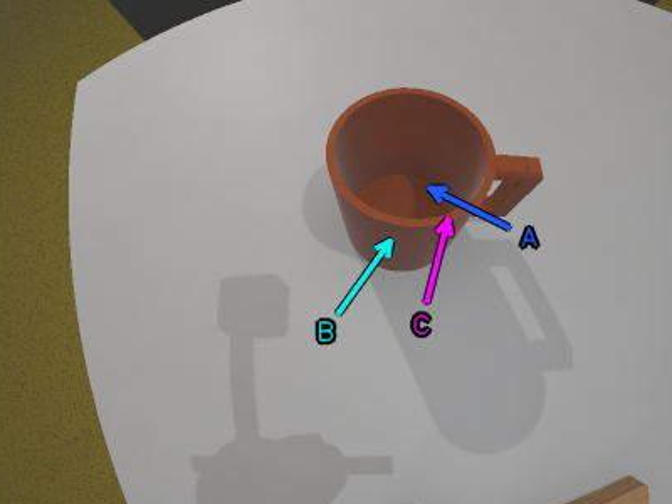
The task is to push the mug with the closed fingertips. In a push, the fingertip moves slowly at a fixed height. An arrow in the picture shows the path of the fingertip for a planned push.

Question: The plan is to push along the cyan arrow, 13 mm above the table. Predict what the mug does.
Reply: It slides along with almost no turn.
